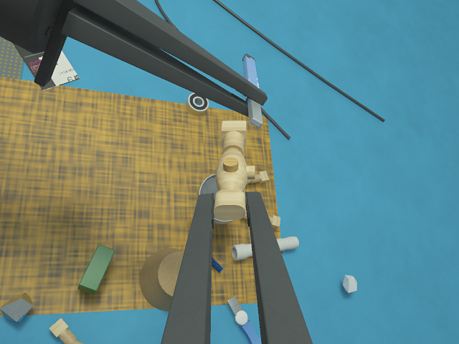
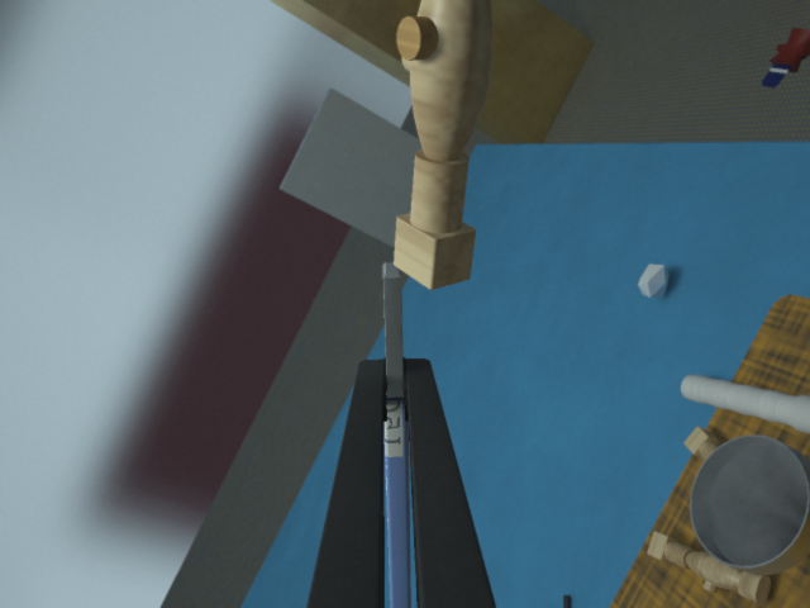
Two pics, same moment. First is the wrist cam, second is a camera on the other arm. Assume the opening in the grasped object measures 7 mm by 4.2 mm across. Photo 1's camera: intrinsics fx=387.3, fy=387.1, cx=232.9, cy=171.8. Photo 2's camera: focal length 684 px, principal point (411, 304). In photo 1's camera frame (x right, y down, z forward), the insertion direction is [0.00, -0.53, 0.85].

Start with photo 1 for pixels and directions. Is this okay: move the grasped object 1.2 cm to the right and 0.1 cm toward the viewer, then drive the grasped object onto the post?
No. Tilt the grasped object's tail end 2 degrees to the right and 4 degrees toward the viewer, pivoting on its leading end. Twist it 34 degrees clockwise, as seen from its tail end. Then make that move, and guide it straight on.
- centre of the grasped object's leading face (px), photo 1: (234, 128)
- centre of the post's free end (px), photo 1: (256, 123)
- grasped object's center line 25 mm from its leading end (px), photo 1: (232, 154)
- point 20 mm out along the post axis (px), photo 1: (258, 140)
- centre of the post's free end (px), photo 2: (392, 267)
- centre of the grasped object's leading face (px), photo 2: (431, 272)
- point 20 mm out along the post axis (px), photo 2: (389, 179)
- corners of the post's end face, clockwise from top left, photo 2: (384, 261), (399, 261), (400, 274), (384, 274)
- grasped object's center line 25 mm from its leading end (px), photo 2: (442, 152)
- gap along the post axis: 0.3 cm
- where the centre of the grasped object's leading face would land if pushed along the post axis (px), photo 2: (431, 286)
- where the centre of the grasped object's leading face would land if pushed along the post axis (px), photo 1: (234, 126)

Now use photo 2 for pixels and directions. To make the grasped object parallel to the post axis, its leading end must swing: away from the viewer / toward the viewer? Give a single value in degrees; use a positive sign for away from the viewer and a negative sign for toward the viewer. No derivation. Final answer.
1
